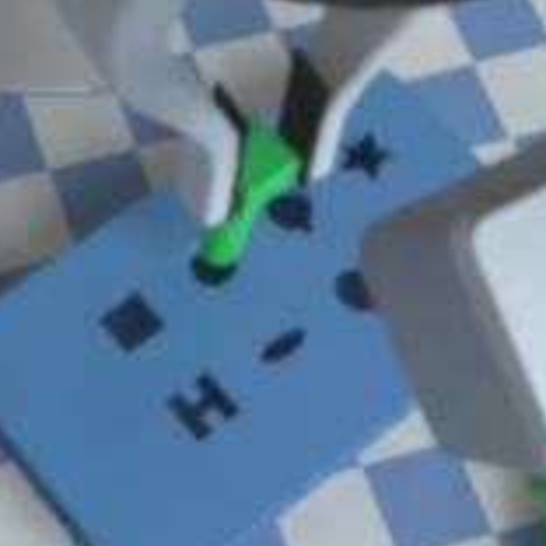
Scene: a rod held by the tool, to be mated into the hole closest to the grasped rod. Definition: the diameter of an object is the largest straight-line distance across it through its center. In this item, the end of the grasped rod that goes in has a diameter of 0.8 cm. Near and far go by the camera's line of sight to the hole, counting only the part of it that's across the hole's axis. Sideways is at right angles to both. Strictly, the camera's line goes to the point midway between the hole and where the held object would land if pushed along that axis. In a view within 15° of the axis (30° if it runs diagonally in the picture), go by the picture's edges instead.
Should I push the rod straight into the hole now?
Yes. It's lined up and straight, so guide it straight in.
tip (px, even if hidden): [218, 246]
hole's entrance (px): [211, 263]
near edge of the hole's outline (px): [204, 282]
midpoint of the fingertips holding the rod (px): [252, 184]
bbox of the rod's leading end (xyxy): [200, 230, 235, 262]
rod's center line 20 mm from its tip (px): [235, 197]
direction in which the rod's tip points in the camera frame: [-0.04, 0.41, 0.91]
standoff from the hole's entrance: 7.9 mm
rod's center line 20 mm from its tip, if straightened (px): [236, 197]
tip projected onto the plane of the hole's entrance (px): [211, 263]
